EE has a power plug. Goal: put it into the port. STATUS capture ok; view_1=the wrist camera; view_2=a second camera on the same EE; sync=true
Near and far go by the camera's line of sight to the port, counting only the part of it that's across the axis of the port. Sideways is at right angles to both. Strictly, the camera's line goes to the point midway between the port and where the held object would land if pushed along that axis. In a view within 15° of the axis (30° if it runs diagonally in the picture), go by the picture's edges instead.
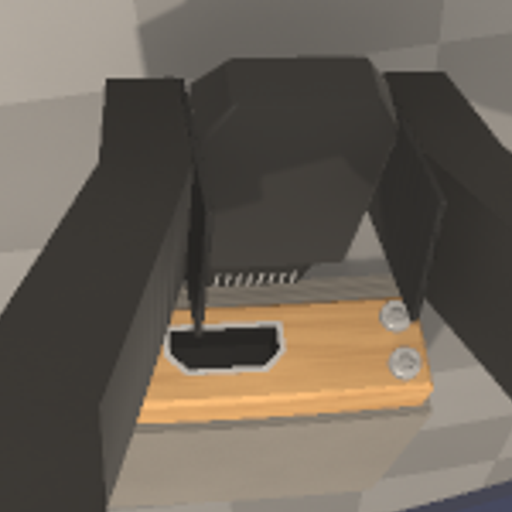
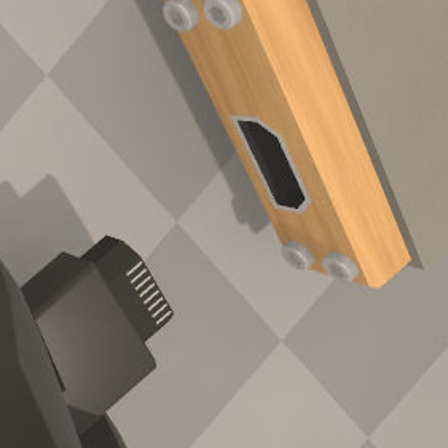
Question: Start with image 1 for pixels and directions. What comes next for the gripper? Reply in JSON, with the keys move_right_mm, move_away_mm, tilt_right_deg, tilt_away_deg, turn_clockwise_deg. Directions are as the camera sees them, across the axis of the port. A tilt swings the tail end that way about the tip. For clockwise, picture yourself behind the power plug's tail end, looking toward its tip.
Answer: {"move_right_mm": 0.1, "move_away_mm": 0.0, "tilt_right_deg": 0, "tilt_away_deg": 0, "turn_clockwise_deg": 0}
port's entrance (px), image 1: (225, 348)
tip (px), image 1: (250, 263)
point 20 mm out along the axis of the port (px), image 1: (239, 300)
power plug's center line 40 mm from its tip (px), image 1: (292, 117)
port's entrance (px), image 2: (274, 166)
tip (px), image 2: (144, 279)
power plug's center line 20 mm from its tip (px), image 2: (64, 349)
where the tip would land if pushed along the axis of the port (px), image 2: (274, 166)
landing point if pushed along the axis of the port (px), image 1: (224, 348)
